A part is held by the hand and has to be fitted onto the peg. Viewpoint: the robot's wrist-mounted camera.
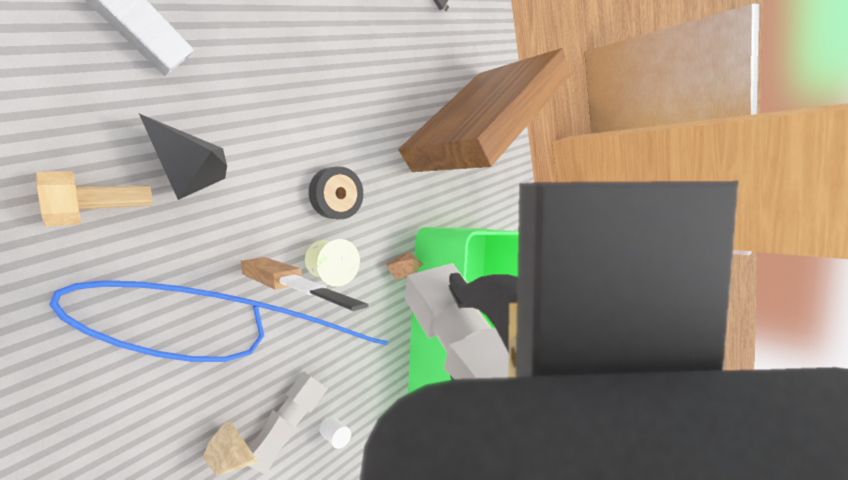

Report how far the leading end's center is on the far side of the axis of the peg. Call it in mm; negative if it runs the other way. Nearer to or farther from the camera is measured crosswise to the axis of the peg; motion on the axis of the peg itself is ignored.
4
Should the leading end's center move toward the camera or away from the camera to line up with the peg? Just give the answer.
Toward
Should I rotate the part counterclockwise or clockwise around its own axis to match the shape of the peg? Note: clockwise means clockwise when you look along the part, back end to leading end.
Clockwise
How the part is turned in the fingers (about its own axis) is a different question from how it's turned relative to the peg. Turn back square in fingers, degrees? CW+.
+10°
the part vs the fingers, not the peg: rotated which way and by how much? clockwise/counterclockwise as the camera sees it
counterclockwise, 10°
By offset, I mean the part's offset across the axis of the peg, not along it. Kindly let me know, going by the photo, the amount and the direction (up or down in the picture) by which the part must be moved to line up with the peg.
Down, 20 mm
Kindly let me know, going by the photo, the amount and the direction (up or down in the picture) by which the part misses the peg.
Up, 20 mm
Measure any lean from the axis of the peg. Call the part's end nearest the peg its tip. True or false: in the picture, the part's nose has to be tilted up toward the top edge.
False
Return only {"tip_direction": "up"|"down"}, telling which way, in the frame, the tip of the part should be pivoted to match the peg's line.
{"tip_direction": "down"}
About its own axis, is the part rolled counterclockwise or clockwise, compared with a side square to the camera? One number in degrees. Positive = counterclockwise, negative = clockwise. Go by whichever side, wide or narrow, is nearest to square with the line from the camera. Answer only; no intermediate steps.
-30
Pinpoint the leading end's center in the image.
[428, 280]
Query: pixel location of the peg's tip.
[360, 307]
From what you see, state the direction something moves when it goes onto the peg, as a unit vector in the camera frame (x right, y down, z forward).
[-0.64, -0.08, 0.76]
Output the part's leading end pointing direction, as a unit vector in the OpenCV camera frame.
[-0.44, -0.59, 0.67]
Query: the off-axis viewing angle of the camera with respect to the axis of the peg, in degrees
34°
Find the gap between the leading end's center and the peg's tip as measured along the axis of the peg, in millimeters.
35 mm
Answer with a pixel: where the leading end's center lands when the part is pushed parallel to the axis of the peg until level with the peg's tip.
[380, 269]
